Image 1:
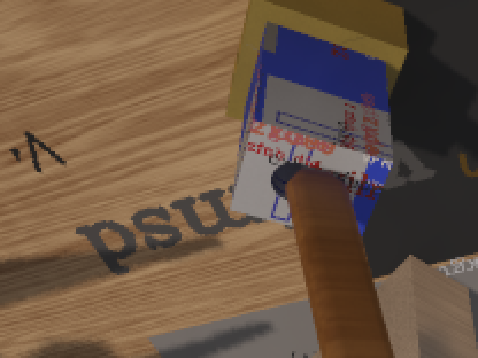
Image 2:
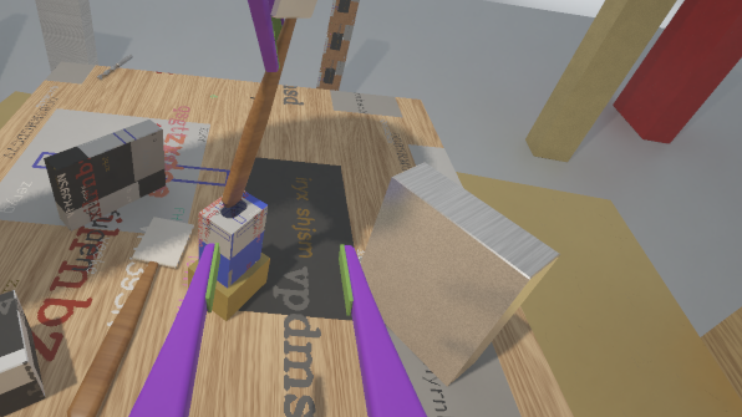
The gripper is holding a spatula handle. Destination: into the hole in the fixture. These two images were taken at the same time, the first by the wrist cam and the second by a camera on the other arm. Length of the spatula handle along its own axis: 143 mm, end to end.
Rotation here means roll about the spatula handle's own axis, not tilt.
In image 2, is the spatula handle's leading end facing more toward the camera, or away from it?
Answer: Away
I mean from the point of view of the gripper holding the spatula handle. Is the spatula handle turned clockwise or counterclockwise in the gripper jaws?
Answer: Clockwise
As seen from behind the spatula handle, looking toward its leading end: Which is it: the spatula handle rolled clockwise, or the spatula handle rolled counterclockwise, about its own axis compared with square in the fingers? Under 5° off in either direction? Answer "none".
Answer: Clockwise
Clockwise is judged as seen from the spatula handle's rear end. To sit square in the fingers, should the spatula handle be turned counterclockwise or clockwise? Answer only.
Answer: Counterclockwise
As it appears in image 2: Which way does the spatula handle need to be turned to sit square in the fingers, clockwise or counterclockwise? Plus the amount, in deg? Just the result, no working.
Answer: Counterclockwise, 22°
